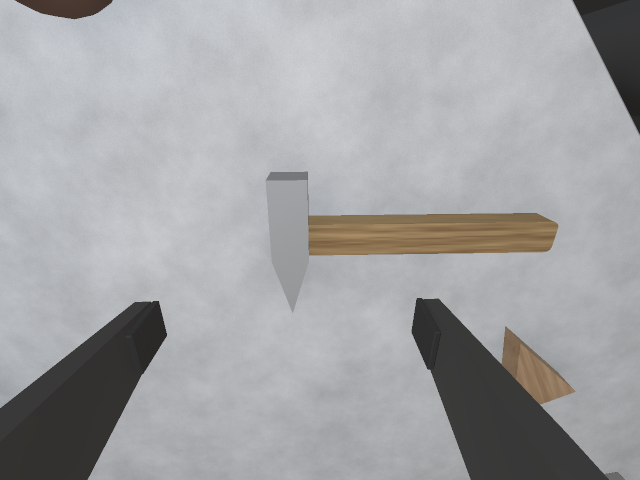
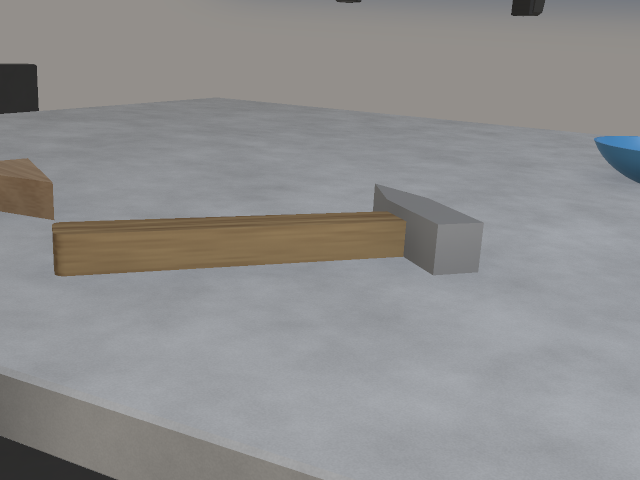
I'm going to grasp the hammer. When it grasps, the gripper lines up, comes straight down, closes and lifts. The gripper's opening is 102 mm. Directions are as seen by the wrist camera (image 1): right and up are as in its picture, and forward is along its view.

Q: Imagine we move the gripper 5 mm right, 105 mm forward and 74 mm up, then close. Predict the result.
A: It swings in the fingers, since they grip too far from its center of mass.

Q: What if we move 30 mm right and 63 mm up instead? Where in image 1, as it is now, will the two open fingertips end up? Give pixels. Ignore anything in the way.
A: (238, 162) and (486, 162)

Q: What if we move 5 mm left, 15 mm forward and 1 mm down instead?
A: (169, 311) and (393, 309)

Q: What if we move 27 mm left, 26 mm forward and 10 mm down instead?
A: (136, 324) and (344, 322)

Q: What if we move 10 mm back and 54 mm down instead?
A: (149, 470) and (421, 464)
